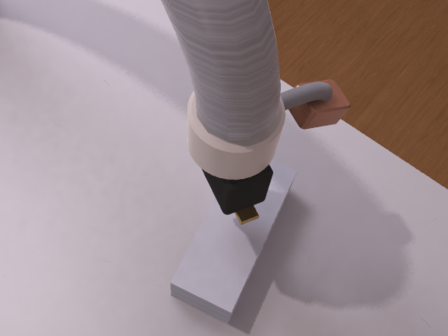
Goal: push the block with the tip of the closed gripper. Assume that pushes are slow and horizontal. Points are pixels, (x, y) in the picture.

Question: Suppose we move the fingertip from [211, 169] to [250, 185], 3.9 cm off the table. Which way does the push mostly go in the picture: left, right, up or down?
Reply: right

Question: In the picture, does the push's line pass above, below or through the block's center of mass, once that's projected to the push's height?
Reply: Above it

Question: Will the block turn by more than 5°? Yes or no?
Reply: Yes
